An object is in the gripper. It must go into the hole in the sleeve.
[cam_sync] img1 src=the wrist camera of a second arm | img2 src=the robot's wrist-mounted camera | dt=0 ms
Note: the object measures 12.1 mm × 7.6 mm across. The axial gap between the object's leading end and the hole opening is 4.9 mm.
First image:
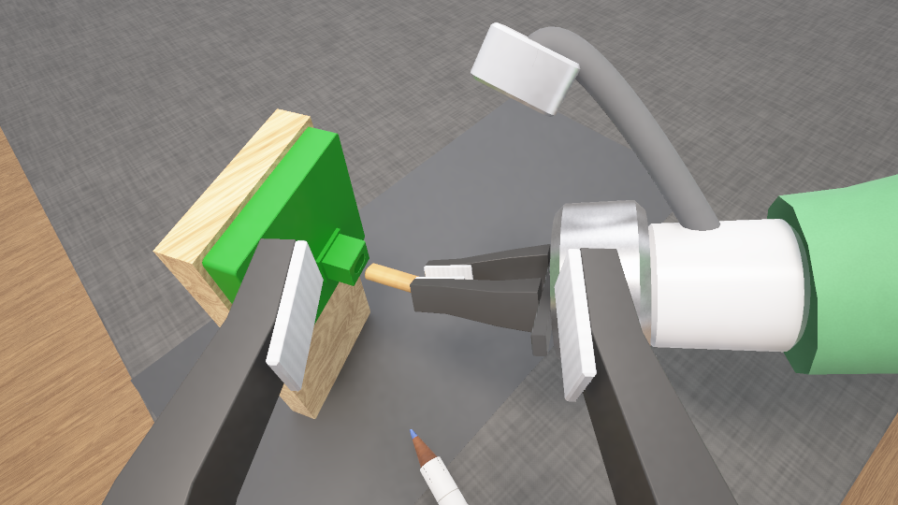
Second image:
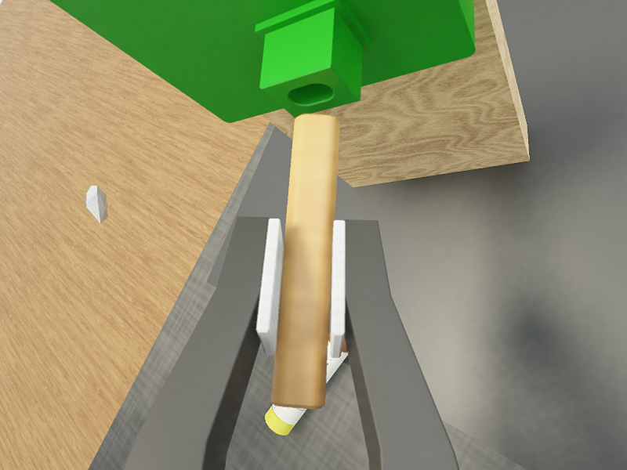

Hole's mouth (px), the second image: (310, 95)
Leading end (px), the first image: (368, 270)
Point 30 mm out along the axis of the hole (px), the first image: (408, 278)
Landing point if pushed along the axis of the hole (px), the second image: (318, 103)
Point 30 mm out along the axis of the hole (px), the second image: (302, 204)
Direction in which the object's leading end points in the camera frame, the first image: [-0.94, -0.27, 0.22]

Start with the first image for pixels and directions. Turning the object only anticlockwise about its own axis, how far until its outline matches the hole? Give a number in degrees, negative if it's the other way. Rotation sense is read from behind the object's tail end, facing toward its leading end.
30

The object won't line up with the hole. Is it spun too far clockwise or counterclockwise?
It's spun 30° too far clockwise.

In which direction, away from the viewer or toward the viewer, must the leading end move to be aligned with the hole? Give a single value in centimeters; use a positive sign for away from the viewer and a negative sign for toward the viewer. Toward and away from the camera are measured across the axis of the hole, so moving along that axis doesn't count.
-0.4
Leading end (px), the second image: (317, 120)

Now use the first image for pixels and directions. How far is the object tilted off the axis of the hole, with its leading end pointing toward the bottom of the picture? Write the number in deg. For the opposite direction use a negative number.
0
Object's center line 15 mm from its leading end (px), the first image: (393, 278)
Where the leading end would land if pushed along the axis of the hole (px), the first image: (361, 268)
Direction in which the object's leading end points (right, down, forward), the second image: [0.06, -0.96, 0.26]
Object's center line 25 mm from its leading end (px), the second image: (311, 209)

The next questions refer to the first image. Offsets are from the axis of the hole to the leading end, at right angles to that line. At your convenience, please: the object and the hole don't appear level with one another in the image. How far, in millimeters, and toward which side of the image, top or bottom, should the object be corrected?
Toward the top, 2 mm

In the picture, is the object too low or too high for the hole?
It's too low in the picture.
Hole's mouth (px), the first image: (359, 263)
